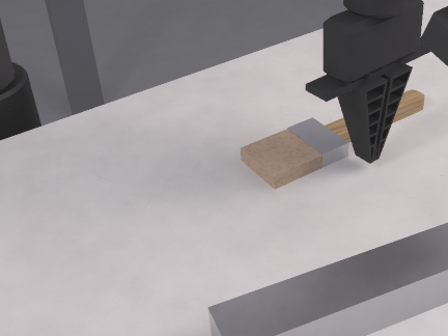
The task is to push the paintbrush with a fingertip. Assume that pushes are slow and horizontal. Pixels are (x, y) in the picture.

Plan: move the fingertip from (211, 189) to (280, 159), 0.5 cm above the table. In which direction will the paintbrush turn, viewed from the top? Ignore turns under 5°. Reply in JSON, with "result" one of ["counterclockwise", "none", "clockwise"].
{"result": "none"}
